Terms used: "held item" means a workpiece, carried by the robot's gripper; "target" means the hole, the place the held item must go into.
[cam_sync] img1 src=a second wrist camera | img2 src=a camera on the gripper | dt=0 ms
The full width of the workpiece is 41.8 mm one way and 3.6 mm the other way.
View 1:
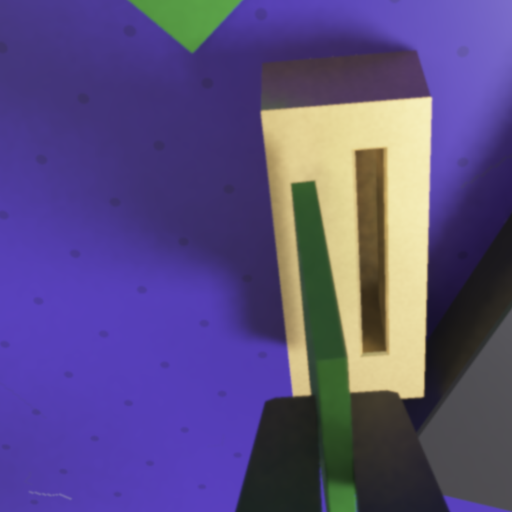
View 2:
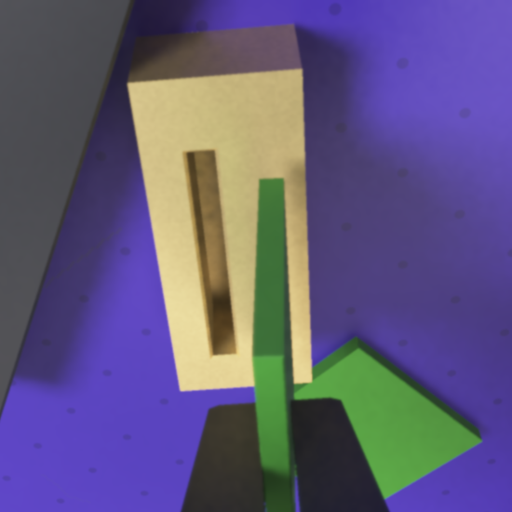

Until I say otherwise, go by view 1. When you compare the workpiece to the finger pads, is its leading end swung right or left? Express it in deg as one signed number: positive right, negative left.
-4
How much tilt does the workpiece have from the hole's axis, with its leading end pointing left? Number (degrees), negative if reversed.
+4
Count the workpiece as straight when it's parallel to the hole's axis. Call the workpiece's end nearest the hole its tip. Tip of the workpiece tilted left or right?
Left
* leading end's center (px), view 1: (311, 291)
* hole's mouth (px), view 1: (372, 262)
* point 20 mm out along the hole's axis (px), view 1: (384, 346)
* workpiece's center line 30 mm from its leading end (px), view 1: (334, 436)
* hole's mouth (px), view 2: (213, 264)
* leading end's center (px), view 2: (278, 289)
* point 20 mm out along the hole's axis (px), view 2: (213, 348)
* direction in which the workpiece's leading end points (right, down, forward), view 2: [0.05, -0.63, 0.77]
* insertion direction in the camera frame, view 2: [-0.02, -0.63, 0.78]
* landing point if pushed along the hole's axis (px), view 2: (275, 262)
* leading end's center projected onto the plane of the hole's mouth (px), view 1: (310, 264)
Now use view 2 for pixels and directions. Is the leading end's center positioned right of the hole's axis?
yes
